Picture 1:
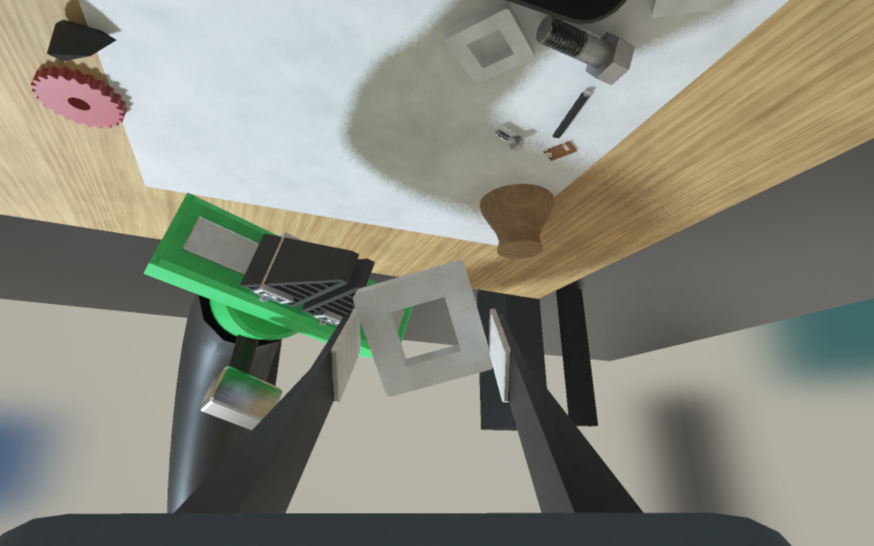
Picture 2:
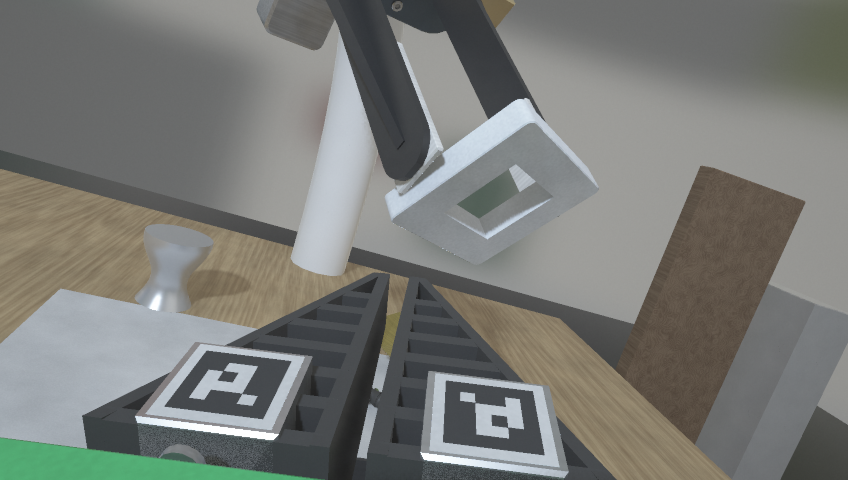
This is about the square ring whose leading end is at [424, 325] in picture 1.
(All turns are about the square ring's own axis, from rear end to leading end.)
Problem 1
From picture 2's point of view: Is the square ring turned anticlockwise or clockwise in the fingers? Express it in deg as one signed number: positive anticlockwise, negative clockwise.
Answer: -17
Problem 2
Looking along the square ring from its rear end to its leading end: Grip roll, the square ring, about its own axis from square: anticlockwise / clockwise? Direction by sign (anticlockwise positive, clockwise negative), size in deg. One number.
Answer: 17
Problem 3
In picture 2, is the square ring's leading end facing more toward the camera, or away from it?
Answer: Toward
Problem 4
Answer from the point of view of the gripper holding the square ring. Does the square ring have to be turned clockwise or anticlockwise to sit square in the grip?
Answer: Clockwise
